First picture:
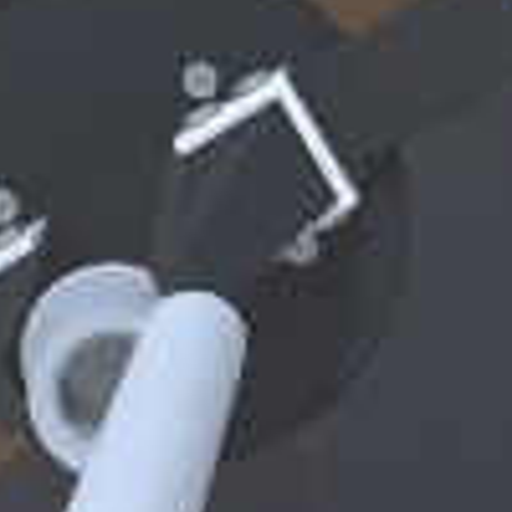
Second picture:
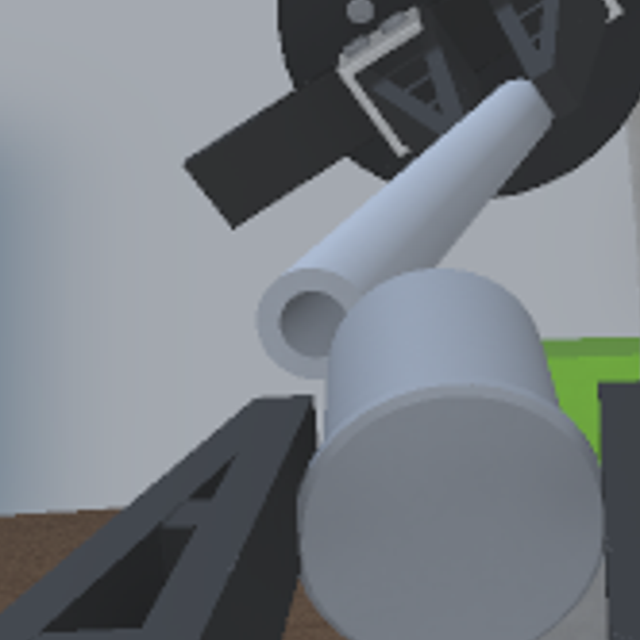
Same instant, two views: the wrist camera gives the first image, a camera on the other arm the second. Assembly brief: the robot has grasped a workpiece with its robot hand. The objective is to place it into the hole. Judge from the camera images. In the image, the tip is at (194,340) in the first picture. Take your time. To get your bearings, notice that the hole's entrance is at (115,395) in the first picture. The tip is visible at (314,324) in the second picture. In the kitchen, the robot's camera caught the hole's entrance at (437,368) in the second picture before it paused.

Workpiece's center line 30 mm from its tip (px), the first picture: (151,466)
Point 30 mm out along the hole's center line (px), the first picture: (119,456)
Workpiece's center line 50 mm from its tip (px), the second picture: (439,195)
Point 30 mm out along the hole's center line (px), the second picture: (424,249)
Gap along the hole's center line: 8.0 mm
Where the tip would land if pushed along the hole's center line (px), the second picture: (311,361)
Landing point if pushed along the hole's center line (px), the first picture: (190,329)

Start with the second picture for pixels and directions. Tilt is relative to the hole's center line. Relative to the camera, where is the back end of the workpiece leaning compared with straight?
Away from the camera

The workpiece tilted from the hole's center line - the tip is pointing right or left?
Left

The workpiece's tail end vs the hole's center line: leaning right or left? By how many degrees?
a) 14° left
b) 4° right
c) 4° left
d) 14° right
d

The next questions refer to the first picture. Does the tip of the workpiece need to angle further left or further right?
Further left

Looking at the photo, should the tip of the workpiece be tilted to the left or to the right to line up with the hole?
To the left.
